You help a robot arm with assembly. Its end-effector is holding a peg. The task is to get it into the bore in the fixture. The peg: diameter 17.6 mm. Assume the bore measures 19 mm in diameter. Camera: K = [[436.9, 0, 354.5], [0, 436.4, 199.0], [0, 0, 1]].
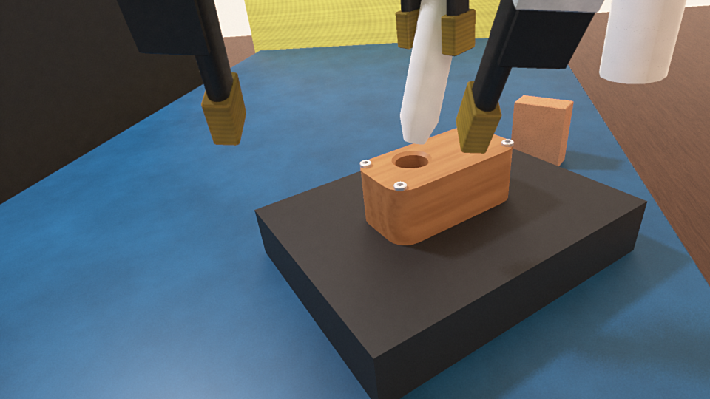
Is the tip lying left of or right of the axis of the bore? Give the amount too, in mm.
Right, 1.8 mm
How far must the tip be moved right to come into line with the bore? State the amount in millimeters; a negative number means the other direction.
-1.8
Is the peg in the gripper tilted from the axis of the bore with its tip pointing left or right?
Left
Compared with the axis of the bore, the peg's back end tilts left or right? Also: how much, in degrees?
Right, 13.2 degrees
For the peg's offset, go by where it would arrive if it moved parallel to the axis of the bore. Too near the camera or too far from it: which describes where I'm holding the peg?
Too near the camera.
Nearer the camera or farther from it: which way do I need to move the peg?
Farther from it.
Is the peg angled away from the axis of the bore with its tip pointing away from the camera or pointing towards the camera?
Towards
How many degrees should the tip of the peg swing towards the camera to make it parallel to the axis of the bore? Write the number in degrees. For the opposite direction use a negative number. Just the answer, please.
-12.9
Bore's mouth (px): (411, 159)
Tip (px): (414, 141)
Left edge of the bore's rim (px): (394, 160)
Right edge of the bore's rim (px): (428, 158)
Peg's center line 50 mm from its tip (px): (437, 27)
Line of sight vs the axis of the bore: 63.7 degrees
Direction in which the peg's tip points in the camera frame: [-0.15, 0.93, 0.33]
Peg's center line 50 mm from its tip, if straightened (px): (410, 28)
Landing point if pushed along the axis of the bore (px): (416, 192)
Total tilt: 18.4 degrees
